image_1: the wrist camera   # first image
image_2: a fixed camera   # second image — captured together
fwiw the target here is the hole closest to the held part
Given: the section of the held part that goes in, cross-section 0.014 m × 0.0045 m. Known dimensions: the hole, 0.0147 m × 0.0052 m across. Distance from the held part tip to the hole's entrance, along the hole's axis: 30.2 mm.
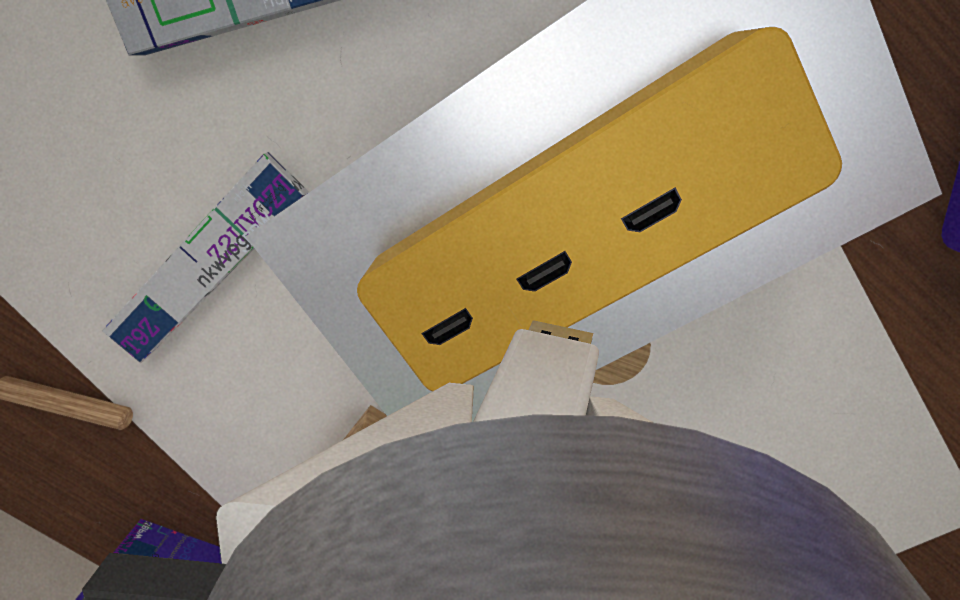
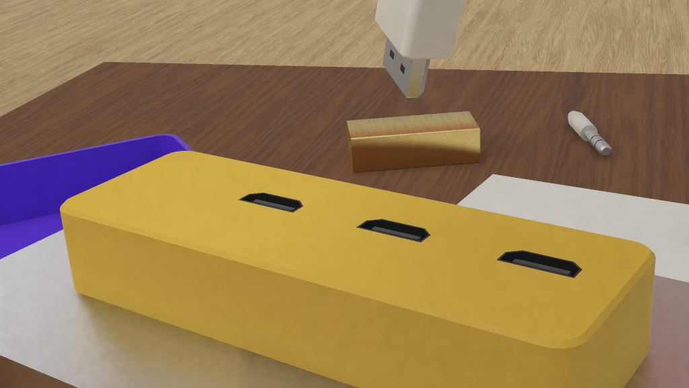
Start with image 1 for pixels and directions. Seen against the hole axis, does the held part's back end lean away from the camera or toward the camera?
Away

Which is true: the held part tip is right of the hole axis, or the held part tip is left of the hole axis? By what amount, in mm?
Right, 1.3 mm

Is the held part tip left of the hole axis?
No

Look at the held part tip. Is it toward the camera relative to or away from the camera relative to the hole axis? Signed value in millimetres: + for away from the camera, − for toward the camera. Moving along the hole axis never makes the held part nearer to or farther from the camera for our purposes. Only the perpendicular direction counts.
4.5

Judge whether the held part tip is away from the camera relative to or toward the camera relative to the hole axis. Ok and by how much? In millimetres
Away, 4.5 mm

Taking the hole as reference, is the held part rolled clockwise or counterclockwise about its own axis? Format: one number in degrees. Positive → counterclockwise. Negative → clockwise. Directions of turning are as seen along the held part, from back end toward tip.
-37.9

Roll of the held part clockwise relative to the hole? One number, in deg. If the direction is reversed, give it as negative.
37.9

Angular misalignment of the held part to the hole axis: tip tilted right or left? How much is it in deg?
Right, 14.8 degrees

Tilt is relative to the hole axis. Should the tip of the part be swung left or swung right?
It should be swung left.

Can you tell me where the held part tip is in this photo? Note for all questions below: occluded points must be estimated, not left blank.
(561, 334)

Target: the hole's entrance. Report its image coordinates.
(545, 273)

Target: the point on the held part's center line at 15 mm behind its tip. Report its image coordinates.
(549, 370)

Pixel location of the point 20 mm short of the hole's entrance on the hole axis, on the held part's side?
(550, 300)

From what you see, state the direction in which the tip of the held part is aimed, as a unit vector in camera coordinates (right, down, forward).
[0.30, -0.46, 0.84]

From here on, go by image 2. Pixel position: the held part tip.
(404, 81)

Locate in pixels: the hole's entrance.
(395, 229)

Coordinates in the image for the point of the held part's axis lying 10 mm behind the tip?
(413, 34)

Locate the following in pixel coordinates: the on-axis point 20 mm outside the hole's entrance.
(391, 137)

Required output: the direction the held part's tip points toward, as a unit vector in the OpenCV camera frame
[-0.14, 0.83, 0.54]

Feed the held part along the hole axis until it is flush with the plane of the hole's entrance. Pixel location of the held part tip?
(409, 221)

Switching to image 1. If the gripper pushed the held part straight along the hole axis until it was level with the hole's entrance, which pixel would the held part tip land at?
(553, 287)

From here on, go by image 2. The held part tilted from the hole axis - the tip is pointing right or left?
Left

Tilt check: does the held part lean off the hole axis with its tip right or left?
Left
